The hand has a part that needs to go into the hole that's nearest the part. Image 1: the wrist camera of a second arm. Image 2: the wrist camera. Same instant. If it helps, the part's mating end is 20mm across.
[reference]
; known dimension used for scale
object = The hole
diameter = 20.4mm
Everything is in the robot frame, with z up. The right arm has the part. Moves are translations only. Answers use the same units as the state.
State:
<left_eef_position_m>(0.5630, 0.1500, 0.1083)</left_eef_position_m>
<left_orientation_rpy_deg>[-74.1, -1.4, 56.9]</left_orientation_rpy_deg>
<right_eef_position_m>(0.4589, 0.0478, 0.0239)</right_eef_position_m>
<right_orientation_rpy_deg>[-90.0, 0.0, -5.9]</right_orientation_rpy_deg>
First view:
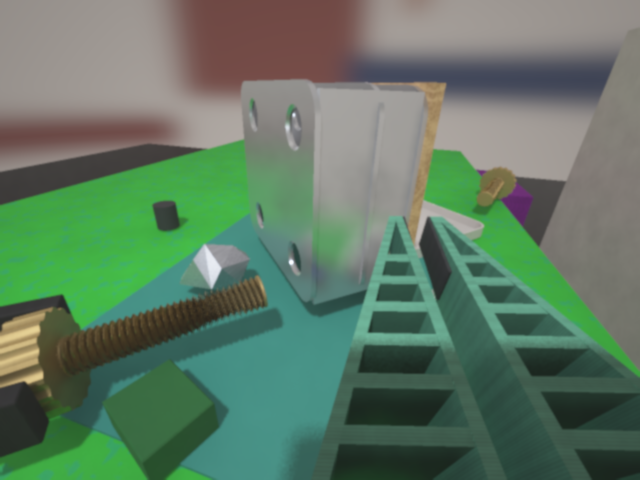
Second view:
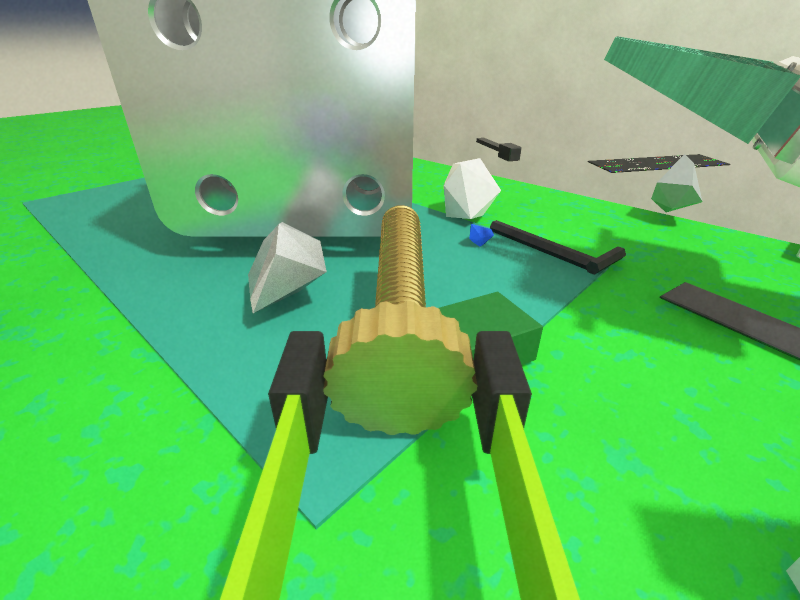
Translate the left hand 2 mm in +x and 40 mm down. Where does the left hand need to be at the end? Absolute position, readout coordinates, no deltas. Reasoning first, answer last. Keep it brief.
Now at (0.5630, 0.1500, 0.1083)
Move by (0.0020, 0.0000, -0.0400)
x: 0.5630 + 0.0020 = 0.5650
y: 0.1500 + 0.0000 = 0.1500
z: 0.1083 - 0.0400 = 0.0683
So: (0.5650, 0.1500, 0.0683)
